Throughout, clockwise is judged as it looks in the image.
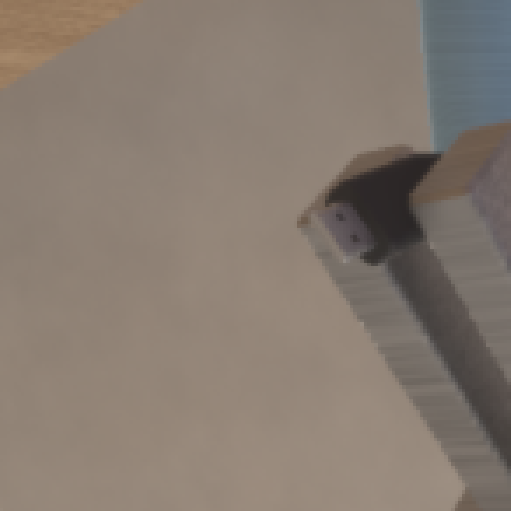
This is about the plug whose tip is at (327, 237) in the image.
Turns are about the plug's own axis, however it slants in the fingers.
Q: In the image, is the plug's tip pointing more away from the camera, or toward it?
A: toward

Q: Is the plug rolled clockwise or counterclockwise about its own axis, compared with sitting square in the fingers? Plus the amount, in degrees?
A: counterclockwise, 21°
